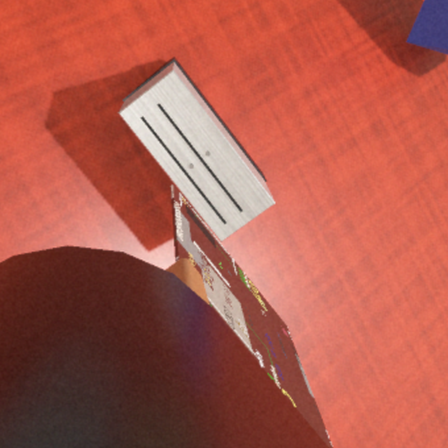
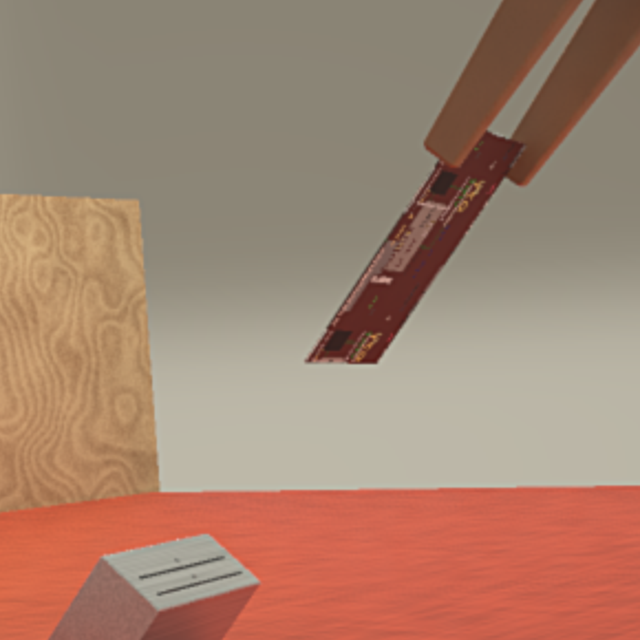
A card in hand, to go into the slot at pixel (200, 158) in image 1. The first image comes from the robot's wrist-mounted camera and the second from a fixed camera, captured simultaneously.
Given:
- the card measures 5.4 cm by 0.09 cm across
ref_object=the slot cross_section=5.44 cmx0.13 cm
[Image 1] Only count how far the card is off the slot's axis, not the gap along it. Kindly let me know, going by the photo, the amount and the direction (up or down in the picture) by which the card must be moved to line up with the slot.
Up, 10.5 mm
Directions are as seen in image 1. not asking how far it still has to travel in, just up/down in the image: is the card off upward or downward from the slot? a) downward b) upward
a
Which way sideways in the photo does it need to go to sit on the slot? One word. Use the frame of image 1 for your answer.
left
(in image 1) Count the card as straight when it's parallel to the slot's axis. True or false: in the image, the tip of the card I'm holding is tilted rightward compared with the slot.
False
